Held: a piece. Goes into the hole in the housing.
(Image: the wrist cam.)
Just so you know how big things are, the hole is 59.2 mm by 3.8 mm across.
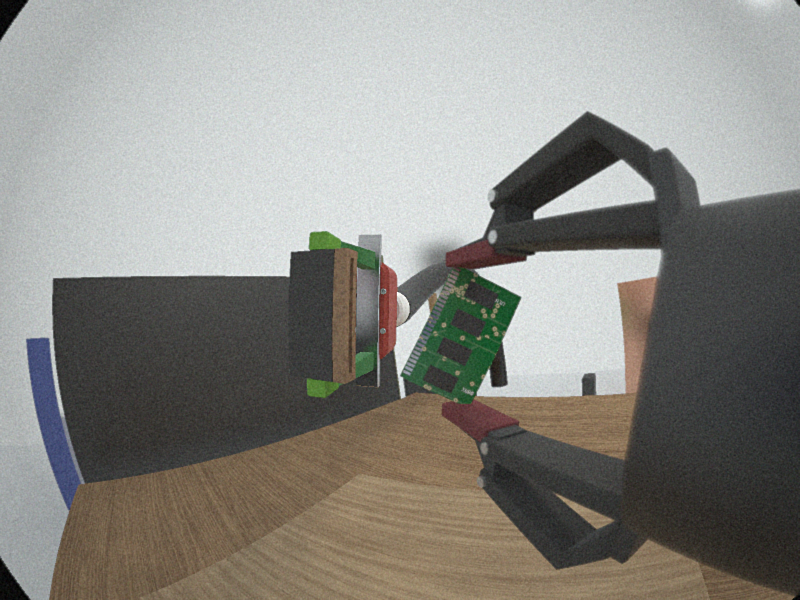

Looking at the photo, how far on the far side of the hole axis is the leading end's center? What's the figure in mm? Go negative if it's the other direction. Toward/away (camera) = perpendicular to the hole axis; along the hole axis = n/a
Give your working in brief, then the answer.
Leading end at (427,319), hole at (350,316)
Gap along the axis ≈ 40.4 mm
Pushed straight in, it lands at (346,316)
Its miss has a component of 4.2 px closer to the camera
Scale that way ≈ 0.9 px/mm
Offset = 4.2 / 0.9 = 4.7 mm
Answer: -4.7

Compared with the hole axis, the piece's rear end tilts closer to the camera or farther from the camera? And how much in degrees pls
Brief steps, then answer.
If it were straight, the piece would be seen about 78° from end-on
It's seen about 91° from end-on
Its rear end leans 91 - 78 = 13° farther from the camera, so its leading end points closer to the camera
Answer: 13 degrees farther

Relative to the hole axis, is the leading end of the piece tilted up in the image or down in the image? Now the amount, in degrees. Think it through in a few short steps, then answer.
Leading end at (427,319)
30 mm back along its center line: (486,348)
If it were straight, that would be at (494,321)
The difference has a component of 27.5 px down in the image
At about 2.24 px/mm, that's 27.5 / 2.24 = 12.3 mm
Its rear end leans asin(12.3 / 30) = 24° that way, so its leading end points up in the image
Answer: 24 degrees up

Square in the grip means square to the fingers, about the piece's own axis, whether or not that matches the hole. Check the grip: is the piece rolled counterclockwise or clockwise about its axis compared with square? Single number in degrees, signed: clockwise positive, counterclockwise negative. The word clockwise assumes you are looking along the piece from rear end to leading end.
+4

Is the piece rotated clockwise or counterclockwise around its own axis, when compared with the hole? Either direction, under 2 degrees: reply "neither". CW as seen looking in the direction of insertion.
Clockwise
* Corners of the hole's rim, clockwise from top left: (350,257), (353,258), (352,372), (348,374)
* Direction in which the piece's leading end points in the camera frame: [-0.90, -0.44, 0.05]
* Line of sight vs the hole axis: 64 degrees
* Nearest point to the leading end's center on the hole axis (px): (429,318)
